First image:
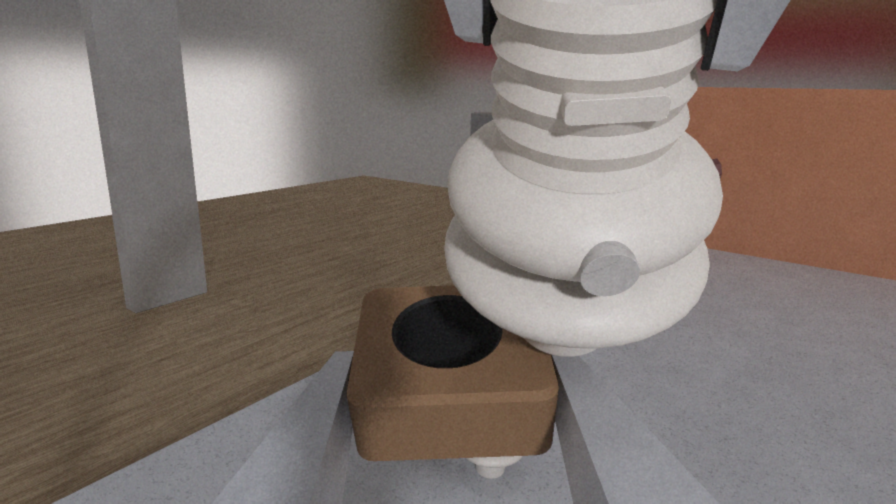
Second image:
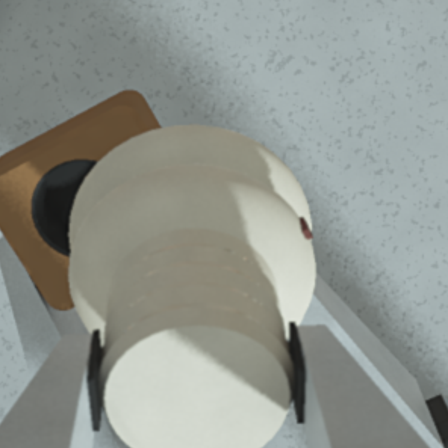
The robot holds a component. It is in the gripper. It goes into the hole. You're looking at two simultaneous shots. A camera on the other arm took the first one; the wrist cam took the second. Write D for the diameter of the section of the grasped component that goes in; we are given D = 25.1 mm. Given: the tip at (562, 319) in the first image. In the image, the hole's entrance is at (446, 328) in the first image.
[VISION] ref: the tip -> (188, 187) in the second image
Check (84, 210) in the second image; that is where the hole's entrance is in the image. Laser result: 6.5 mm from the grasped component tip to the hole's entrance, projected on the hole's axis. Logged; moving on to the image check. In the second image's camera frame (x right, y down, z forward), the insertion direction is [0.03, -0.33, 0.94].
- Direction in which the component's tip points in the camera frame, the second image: [-0.01, -0.46, 0.89]
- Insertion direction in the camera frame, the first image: [0.04, 0.84, 0.54]
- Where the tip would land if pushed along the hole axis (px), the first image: (560, 338)
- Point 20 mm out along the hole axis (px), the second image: (73, 238)
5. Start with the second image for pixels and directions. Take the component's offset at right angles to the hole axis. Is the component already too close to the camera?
Yes
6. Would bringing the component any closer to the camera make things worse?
Yes
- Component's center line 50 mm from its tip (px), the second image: (192, 294)
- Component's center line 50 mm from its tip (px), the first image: (582, 151)
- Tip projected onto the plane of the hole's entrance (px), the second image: (188, 180)
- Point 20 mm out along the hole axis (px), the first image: (444, 268)
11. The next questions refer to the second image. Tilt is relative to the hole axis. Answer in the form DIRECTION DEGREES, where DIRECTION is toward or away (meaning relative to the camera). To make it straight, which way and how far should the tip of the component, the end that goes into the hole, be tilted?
away 7
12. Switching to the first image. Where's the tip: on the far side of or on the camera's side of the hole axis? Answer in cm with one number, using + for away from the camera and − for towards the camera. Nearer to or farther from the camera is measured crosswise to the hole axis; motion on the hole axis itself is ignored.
-0.19
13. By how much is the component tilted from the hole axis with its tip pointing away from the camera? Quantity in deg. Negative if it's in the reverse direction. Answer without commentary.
9
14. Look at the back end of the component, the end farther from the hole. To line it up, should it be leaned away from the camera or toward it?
Away
